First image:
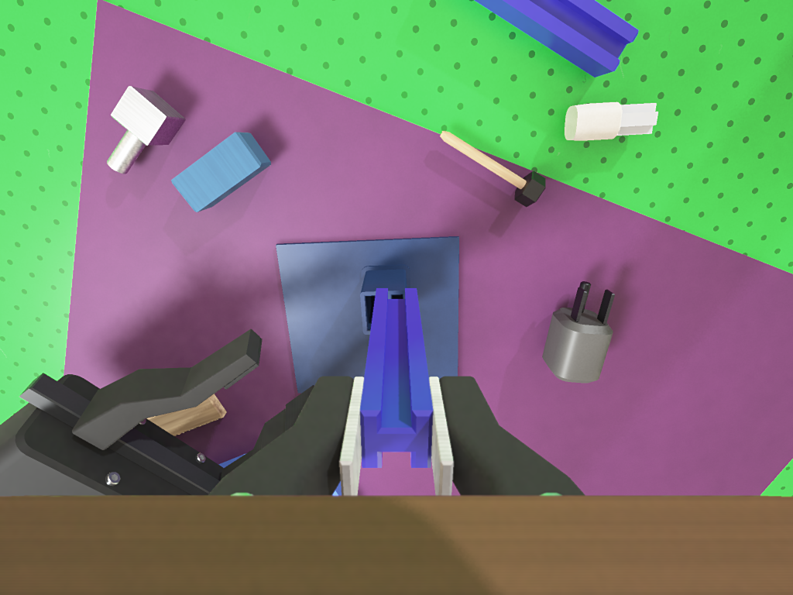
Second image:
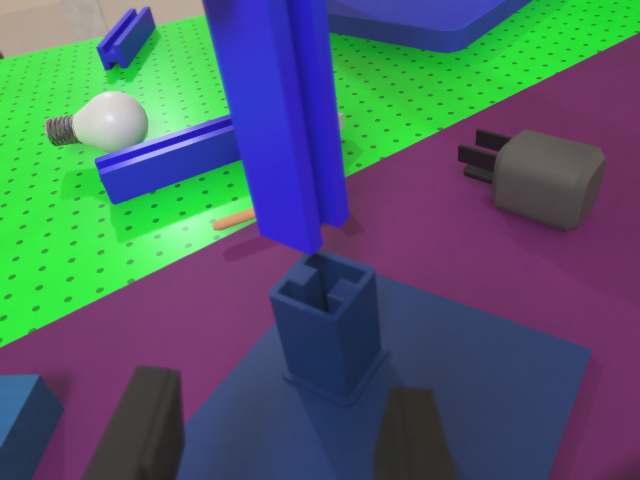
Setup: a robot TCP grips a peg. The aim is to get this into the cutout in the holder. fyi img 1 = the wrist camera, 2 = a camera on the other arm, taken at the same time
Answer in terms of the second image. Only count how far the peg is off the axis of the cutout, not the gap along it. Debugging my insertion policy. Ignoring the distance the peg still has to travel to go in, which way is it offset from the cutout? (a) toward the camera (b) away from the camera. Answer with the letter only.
b
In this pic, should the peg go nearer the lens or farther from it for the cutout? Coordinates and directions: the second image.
Nearer
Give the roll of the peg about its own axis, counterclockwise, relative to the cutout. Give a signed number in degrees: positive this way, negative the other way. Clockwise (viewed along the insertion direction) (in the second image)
-2
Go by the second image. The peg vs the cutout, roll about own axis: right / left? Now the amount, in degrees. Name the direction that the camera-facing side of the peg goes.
2° left
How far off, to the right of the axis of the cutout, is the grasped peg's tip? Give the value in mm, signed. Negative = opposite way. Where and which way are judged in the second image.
-2
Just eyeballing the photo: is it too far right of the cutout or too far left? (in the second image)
It's too far left.
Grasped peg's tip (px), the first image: (396, 306)
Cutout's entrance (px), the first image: (384, 313)
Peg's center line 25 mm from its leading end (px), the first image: (396, 333)
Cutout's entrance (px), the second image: (322, 281)
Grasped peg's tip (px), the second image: (305, 229)
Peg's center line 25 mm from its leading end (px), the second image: (289, 139)
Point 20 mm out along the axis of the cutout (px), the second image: (311, 216)
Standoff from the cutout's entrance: 10 mm
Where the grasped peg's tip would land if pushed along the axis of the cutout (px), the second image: (310, 259)
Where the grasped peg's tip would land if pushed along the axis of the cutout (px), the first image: (396, 297)
